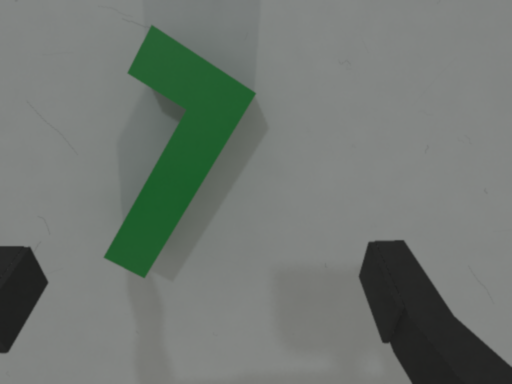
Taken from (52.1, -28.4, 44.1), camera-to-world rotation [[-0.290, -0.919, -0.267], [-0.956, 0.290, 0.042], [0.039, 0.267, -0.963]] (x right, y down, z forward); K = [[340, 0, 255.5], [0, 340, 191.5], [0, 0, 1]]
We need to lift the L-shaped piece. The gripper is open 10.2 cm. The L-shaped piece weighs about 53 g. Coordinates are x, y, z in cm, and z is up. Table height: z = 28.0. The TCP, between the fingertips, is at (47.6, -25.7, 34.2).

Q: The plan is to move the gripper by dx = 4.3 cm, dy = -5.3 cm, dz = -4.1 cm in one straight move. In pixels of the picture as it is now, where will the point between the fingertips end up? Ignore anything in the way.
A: (306, 81)

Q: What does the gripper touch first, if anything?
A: The L-shaped piece

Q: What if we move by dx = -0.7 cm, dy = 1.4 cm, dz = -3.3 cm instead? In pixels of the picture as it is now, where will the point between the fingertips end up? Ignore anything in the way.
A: (185, 249)

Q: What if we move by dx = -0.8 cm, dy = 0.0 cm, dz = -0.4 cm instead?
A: (213, 277)
